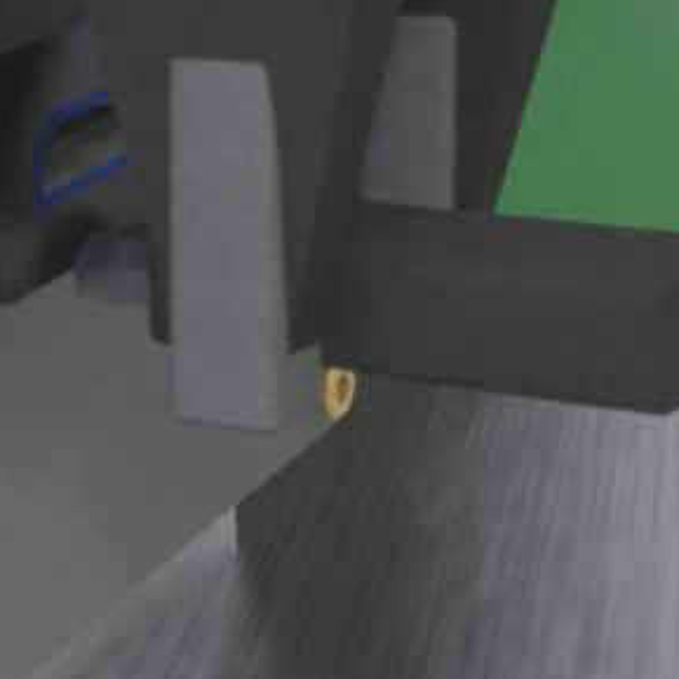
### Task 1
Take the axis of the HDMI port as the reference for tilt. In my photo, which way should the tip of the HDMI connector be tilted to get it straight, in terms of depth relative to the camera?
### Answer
Toward the camera
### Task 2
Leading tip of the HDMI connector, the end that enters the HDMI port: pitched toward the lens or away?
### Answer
Away
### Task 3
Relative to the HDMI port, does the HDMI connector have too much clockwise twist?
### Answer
Yes.
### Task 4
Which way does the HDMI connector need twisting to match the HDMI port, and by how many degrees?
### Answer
Counterclockwise, 7°
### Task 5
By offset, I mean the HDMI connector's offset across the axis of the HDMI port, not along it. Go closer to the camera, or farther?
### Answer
Closer.
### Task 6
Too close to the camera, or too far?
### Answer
Too far.
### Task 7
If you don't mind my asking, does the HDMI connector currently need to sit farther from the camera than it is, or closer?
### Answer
closer
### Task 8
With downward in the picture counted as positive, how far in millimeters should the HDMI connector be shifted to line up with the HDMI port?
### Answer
-9 mm
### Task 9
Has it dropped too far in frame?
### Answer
Yes
